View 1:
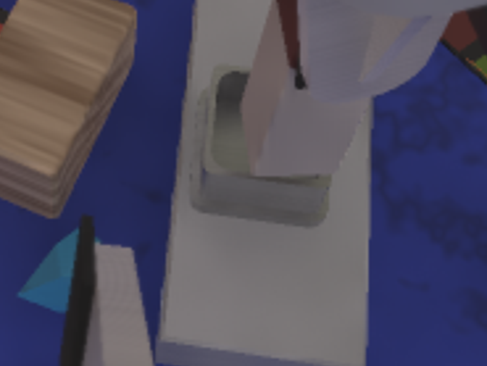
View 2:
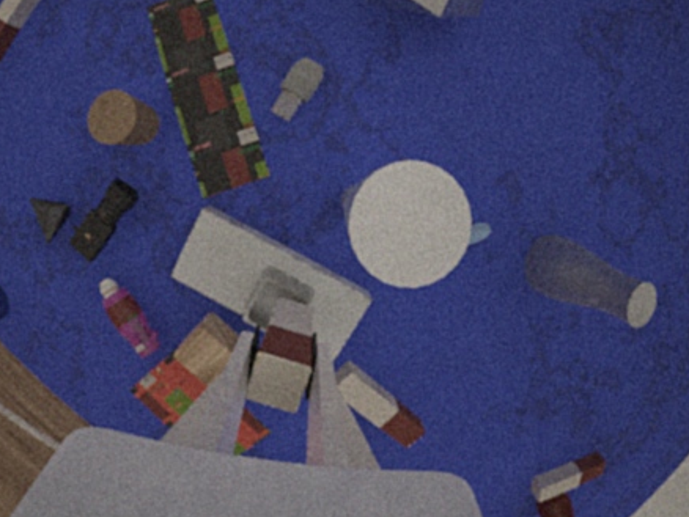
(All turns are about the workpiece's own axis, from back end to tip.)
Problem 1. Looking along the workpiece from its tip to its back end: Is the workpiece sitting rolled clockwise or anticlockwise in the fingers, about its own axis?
Anticlockwise

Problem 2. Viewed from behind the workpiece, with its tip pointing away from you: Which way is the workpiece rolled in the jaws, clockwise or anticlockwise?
Clockwise

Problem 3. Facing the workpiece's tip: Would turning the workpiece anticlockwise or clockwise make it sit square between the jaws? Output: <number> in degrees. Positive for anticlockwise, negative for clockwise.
-9.8

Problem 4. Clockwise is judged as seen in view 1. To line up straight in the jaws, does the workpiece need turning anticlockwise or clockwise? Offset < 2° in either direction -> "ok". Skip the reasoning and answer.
Anticlockwise
